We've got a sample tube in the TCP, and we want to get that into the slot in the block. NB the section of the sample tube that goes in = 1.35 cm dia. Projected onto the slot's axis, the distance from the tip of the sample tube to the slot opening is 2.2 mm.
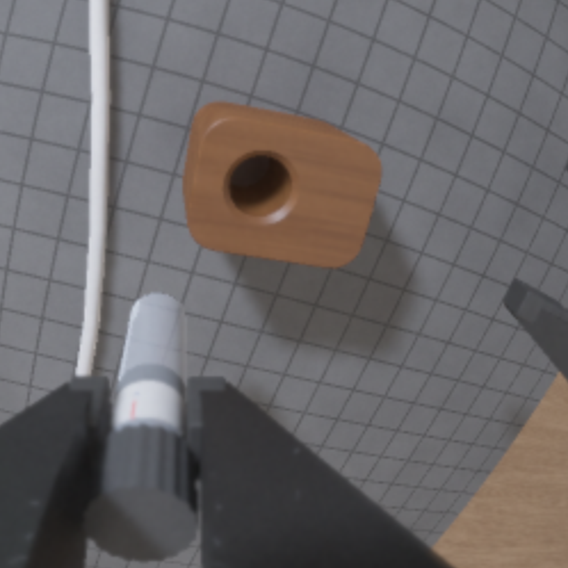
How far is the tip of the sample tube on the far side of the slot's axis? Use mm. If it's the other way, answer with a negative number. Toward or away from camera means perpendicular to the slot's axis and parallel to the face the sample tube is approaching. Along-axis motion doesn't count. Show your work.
Tip at (158, 316), slot at (261, 188)
Gap along the axis ≈ 2.2 mm
Pushed straight in, it lands at (158, 312)
Its miss has a component of 100.0 px further from the camera
Scale that way ≈ 3.85 px/mm
Offset = 100.0 / 3.85 = 26.0 mm
So: 26.0
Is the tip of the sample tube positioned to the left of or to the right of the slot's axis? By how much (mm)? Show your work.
Tip at (158, 316), slot at (261, 188)
Gap along the axis ≈ 2.2 mm
Pushed straight in, it lands at (158, 312)
Its miss has a component of 128.1 px to the left
Scale that way ≈ 4.17 px/mm
Offset = 128.1 / 4.17 = 30.7 mm
So: Left, 30.7 mm
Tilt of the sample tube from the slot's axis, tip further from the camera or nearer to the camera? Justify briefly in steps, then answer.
If it were straight, the sample tube would be seen about 28° from end-on
It's seen about 26° from end-on
Its rear end leans 28 - 26 = 2° nearer to the camera, so its tip points further from the camera
So: Further
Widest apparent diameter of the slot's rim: 65 px
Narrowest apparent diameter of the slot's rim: 61 px
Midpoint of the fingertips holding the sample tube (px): (148, 403)
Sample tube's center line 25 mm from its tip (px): (153, 369)
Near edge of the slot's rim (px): (256, 157)
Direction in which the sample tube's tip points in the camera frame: [0.00, -0.45, 0.89]
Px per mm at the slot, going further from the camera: 4.1
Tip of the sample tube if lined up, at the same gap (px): (263, 190)
